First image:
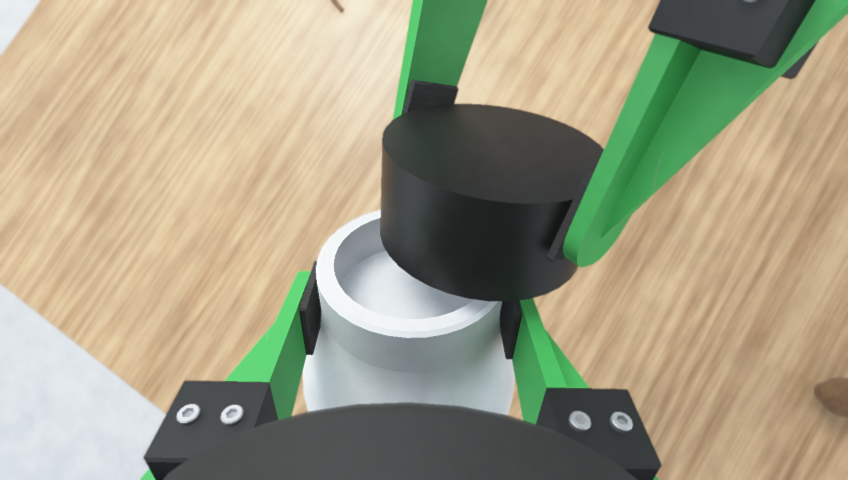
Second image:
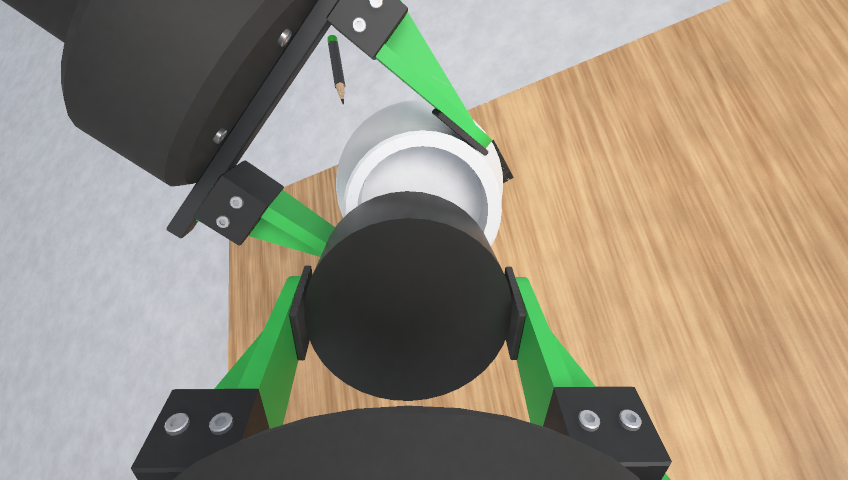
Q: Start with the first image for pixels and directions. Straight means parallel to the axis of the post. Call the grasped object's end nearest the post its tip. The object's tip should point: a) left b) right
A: b
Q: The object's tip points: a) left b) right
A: a
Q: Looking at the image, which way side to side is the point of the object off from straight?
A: Left
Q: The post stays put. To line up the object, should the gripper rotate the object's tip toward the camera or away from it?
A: Rotate the tip 3° away from the camera.
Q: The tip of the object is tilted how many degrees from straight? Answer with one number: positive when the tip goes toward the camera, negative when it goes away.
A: +3°
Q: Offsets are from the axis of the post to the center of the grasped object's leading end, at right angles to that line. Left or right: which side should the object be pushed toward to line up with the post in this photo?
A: left
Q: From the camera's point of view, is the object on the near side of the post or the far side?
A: The far side.
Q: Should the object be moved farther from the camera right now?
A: No
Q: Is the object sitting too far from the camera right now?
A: Yes
